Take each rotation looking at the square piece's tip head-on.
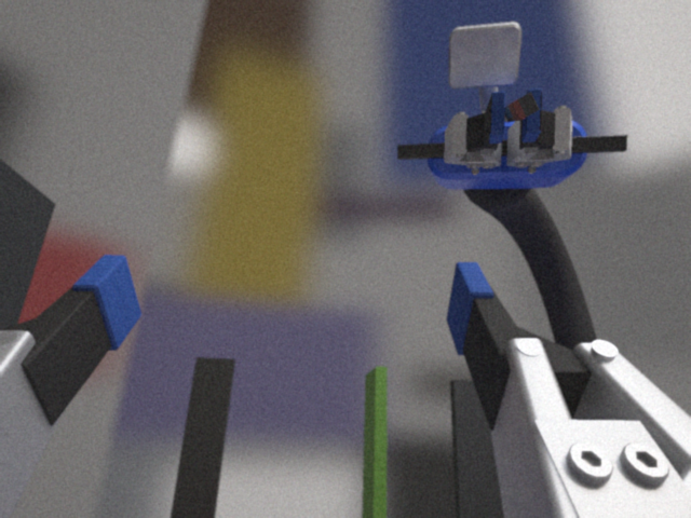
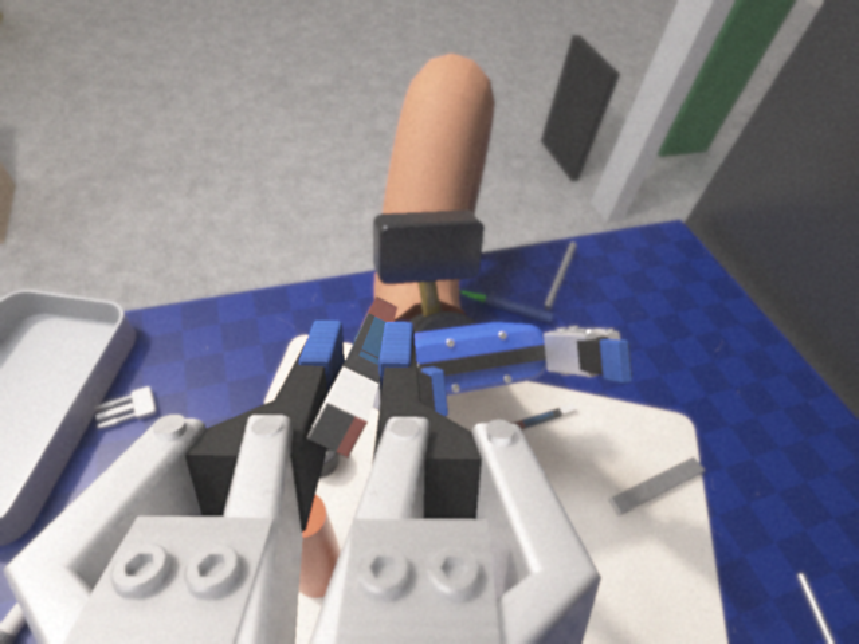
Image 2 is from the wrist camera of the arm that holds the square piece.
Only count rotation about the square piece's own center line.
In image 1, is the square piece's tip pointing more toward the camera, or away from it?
toward
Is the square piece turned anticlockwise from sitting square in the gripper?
yes
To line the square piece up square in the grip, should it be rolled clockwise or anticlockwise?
clockwise
